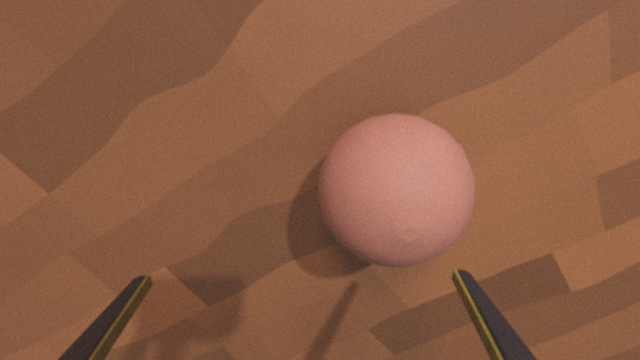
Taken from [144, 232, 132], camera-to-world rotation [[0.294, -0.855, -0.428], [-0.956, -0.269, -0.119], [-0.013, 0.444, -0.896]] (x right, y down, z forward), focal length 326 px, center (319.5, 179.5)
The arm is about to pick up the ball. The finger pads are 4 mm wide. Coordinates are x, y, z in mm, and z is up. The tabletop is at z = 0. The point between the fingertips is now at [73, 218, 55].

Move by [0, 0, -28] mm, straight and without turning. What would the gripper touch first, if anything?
The ball

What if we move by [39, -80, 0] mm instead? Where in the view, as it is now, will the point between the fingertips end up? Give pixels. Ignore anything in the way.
[600, 243]

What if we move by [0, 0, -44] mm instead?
[306, 204]

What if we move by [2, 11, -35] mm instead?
[280, 203]

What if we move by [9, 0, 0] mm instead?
[307, 255]

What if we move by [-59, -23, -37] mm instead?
[317, 320]
